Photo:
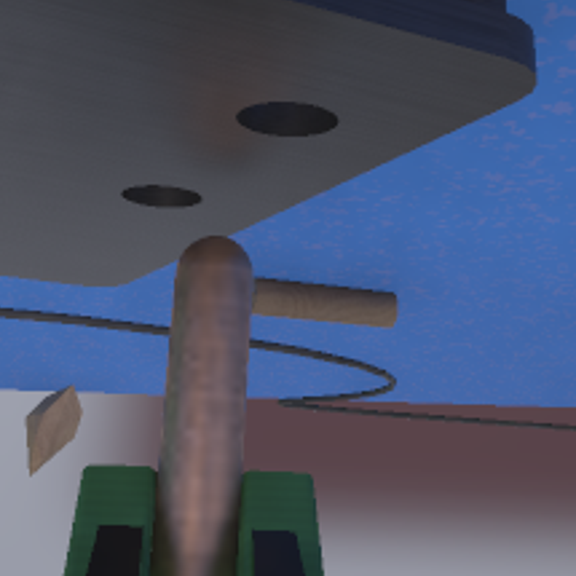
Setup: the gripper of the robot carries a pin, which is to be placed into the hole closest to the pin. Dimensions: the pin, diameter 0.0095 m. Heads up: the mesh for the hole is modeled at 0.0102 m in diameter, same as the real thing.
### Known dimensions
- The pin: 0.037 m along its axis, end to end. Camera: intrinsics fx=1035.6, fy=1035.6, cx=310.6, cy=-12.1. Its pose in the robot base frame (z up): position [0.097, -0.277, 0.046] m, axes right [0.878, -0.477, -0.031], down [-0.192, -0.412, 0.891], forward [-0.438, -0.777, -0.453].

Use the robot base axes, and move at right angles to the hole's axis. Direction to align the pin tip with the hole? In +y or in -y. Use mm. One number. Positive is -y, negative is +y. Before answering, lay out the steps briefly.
Move right ≈ -7.2 mm, along [0.81, -0.58, 0.00]
Move away from the camera ≈ 0.6 mm, along [-0.58, -0.81, 0.00]
y: -7.2 × -0.58 + 0.6 × -0.81 = 3.7 mm
Answer: -3.7
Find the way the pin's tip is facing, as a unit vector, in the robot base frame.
[0.00, 0.00, -1.00]
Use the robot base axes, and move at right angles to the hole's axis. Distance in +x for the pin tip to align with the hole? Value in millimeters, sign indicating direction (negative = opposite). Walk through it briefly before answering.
Move right ≈ -7.2 mm, along [0.81, -0.58, 0.00]
Move away from the camera ≈ 0.6 mm, along [-0.58, -0.81, 0.00]
x: -7.2 × 0.81 + 0.6 × -0.58 = -6.2 mm
Answer: -6.2
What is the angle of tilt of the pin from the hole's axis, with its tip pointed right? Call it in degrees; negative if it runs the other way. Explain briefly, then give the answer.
Tip at [217, 237]
30 mm back along its center line: [197, 509]
If it were straight, that would be at [197, 509]
The difference has a component of 0.0 px left
At about 9.1 px/mm, that's 0.0 / 9.1 = 0.0 mm
Its tail end leans asin(0.0 / 30) = 0° that way
Answer: 0
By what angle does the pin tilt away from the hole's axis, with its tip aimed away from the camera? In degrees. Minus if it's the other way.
0
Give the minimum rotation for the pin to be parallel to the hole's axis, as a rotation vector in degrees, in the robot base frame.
[0, 0, 0]
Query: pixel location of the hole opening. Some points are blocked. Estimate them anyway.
[162, 196]
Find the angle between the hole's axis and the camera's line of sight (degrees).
75°
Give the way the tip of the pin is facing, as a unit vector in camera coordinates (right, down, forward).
[0.03, -0.89, 0.45]
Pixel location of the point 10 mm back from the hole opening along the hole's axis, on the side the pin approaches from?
[154, 278]
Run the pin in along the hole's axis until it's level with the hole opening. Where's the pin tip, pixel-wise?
[219, 199]
